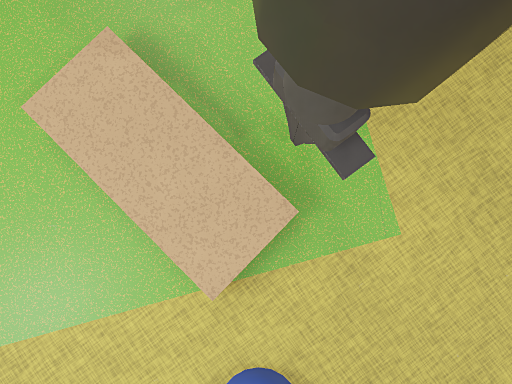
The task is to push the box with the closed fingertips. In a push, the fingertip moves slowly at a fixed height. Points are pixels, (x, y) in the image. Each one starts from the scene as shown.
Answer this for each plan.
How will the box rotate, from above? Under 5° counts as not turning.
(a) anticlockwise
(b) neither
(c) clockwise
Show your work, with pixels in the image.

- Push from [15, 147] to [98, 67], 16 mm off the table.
Center of mass: [162, 161]
Looking along the push, its line passes 93 mm left of the center of mass.
Pushing on the left turns it clockwise.
Answer: c

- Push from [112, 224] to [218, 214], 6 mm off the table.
Center of mass: [162, 161]
Looking along the push, its line passes 47 mm right of the center of mass.
Pushing on the right turns it counterclockwise.
Answer: a

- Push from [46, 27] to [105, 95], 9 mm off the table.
Center of mass: [162, 161]
The line of the push goes through the center of mass.
That leaves almost no lever to turn it.
Answer: b

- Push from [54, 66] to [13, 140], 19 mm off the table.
Center of mass: [162, 161]
Looking along the push, its line passes 113 mm right of the center of mass.
Pushing on the right turns it counterclockwise.
Answer: a

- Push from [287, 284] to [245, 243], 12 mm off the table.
Center of mass: [162, 161]
The line of the push goes through the center of mass.
That leaves almost no lever to turn it.
Answer: b
